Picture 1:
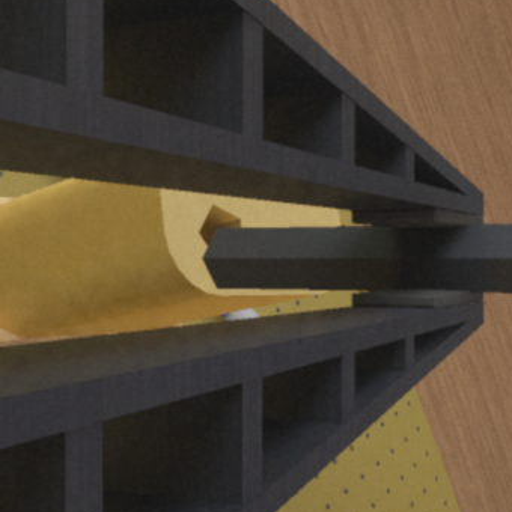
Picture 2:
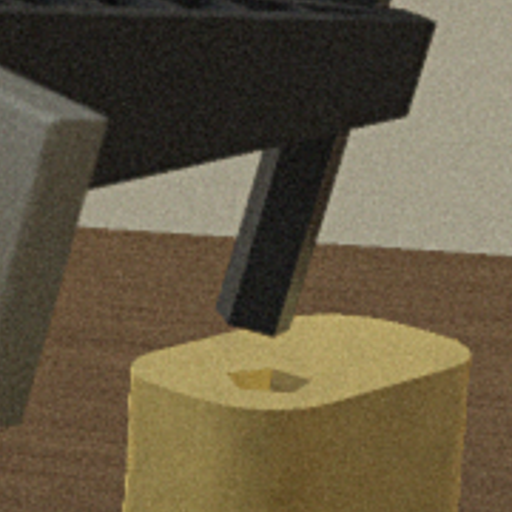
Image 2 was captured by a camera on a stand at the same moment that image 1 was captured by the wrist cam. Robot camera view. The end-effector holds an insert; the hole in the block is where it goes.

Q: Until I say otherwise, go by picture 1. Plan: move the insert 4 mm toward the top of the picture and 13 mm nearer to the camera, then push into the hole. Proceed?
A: Not yet. That move goes the wrong way. Swing the insert's rear end 12° toward the top of the picture and 5° nearer to the camera, pivoting on its tip. Turn it 3° clockwise, as seen from its rear end. Shift the insert 4 mm toward the top of the picture and 13 mm further from the camera. Then slide it straight in.

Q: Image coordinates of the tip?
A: (223, 258)

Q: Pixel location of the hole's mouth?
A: (223, 234)

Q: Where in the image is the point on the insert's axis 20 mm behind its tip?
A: (342, 258)

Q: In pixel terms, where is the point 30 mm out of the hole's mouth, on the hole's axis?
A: (369, 195)

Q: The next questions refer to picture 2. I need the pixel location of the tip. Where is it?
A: (251, 322)

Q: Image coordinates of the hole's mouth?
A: (268, 380)

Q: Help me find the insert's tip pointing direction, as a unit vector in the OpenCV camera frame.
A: [-0.26, 0.92, 0.29]

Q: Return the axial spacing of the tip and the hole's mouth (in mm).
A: 11

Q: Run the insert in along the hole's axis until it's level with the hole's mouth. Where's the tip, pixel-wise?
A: (246, 411)

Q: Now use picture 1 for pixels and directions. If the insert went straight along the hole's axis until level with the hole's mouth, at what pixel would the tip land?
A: (171, 271)
